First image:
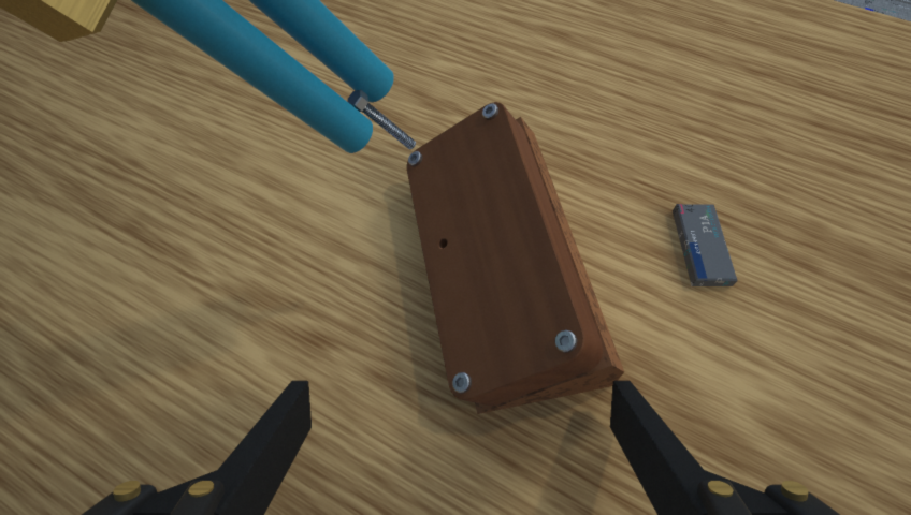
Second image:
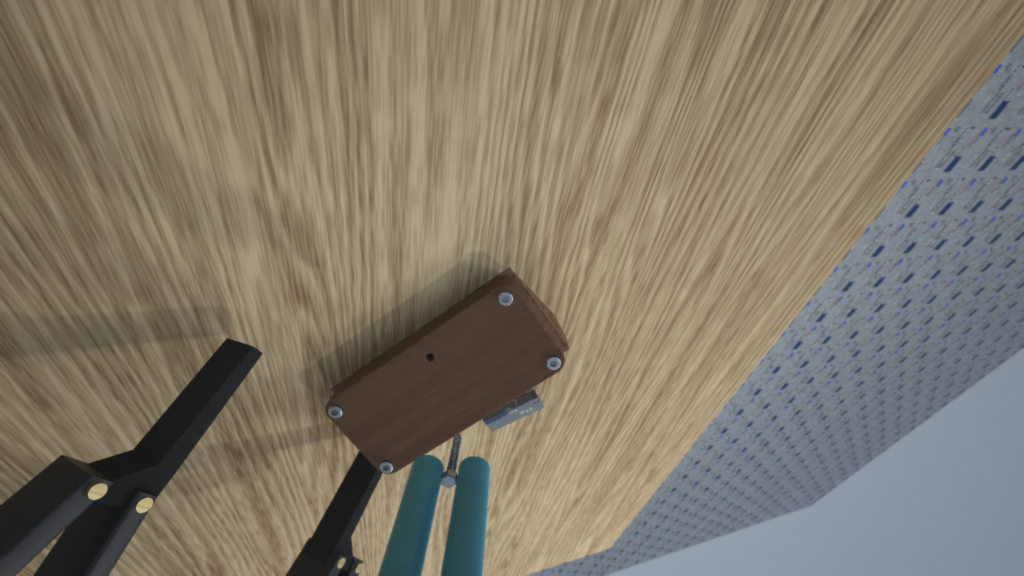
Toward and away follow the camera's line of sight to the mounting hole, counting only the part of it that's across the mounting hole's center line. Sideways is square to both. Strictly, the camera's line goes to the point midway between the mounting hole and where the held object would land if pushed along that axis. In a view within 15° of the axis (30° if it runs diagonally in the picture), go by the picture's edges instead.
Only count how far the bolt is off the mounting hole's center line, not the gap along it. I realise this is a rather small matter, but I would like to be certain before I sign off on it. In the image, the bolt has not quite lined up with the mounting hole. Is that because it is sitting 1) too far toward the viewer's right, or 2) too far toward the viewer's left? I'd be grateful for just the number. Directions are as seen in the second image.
1

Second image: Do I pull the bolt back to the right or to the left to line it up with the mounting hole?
left

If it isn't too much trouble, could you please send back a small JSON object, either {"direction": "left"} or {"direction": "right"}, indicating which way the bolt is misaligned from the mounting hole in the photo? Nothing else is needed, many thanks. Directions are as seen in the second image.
{"direction": "right"}

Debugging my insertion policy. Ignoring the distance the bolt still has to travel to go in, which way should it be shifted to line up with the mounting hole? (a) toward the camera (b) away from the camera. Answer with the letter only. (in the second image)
a

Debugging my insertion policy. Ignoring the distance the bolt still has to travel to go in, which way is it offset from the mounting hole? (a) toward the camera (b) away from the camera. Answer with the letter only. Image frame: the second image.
b
